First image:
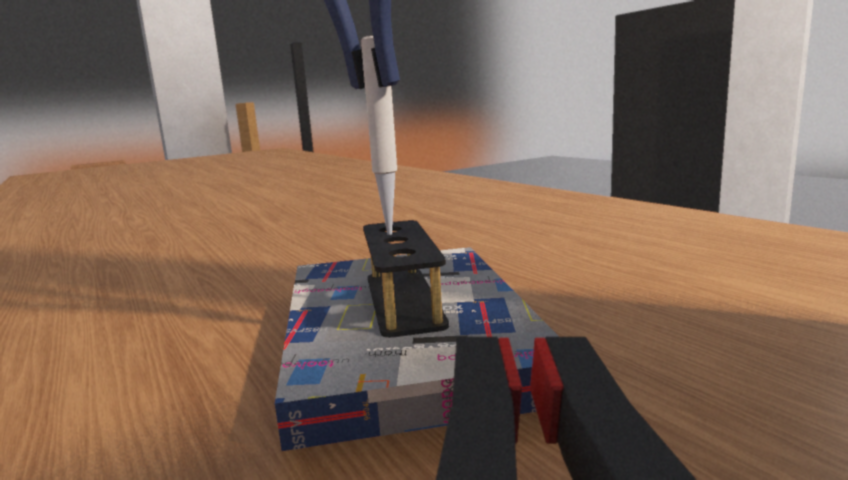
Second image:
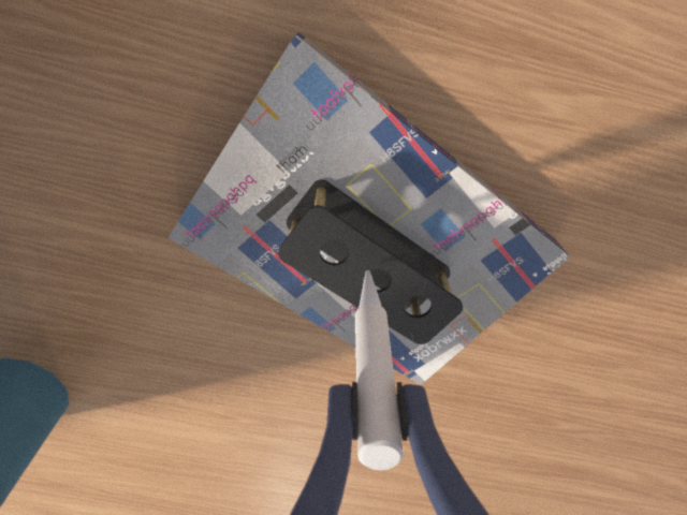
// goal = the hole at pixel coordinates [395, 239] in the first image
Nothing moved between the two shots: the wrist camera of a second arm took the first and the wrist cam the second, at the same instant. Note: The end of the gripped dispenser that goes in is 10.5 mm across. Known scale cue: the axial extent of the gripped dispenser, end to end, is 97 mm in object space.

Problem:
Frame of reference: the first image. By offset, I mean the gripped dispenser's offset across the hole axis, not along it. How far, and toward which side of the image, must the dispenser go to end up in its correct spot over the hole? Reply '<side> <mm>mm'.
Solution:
right 3mm

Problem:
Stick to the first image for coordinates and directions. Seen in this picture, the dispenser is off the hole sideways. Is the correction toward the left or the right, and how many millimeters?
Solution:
Toward the right, 3 mm

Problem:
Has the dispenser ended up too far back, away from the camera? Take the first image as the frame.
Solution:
No

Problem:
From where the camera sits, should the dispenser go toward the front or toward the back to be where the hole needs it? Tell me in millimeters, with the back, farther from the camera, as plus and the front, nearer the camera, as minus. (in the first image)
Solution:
+10 mm

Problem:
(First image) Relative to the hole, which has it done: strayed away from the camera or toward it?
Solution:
toward
